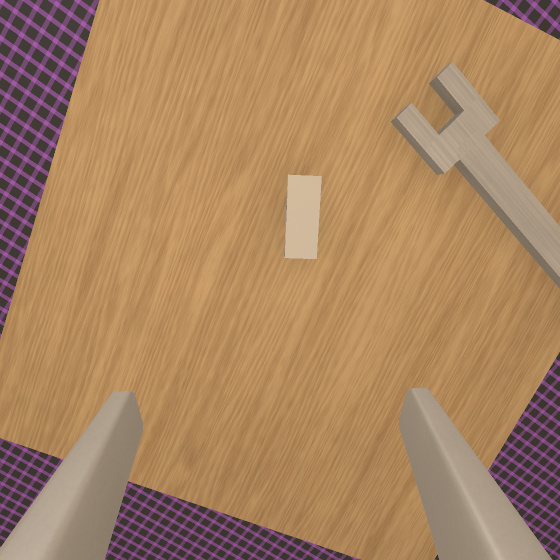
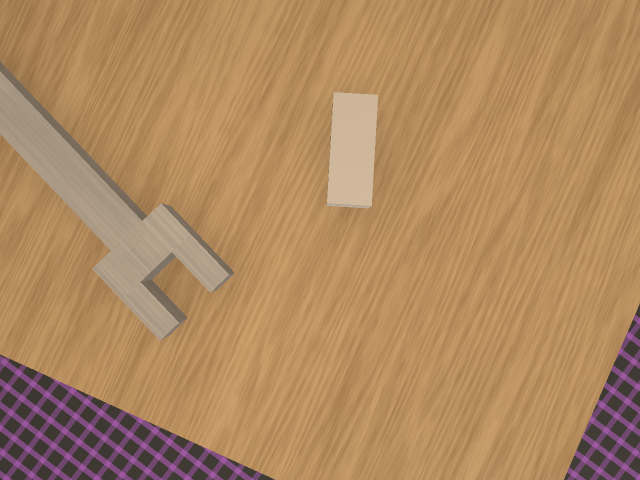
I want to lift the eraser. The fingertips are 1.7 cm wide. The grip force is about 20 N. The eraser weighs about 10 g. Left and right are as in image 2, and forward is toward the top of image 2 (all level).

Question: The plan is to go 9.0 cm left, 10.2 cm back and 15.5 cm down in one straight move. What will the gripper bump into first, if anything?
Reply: The wrench
